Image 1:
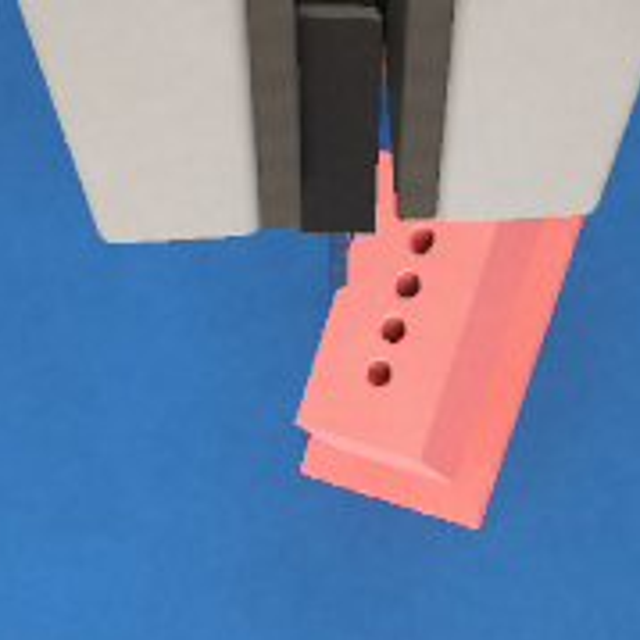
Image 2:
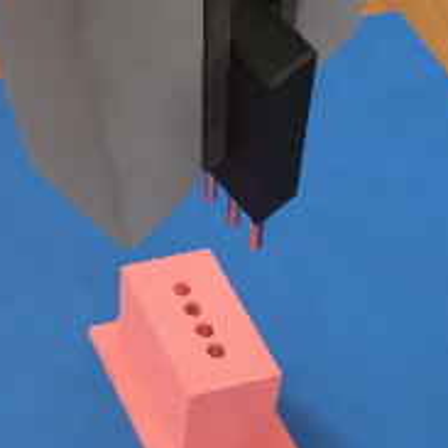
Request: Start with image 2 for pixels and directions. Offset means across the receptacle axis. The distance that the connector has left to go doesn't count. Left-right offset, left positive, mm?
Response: -0.8 mm
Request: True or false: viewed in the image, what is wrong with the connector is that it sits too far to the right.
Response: True
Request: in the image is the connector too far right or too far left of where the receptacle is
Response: too far right
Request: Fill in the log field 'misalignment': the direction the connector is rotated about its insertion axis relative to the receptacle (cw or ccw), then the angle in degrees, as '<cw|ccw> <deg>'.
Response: ccw 19.3
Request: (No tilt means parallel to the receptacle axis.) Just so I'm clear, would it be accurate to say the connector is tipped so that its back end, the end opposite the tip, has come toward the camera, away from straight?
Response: Yes
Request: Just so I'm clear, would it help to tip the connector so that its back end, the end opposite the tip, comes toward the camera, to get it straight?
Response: No
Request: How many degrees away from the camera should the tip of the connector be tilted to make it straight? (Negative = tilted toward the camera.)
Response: -23.1°
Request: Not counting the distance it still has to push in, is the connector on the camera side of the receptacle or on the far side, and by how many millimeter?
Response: On the camera side, 1.5 mm.
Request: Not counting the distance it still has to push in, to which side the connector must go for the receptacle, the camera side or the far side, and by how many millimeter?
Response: To the far side, 1.5 mm.
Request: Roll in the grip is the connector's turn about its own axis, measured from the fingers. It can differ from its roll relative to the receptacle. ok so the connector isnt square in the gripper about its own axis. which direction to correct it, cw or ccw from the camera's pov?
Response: ccw
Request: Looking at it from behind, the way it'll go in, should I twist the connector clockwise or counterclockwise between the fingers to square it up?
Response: counterclockwise
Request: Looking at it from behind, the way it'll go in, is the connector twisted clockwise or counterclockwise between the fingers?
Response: clockwise
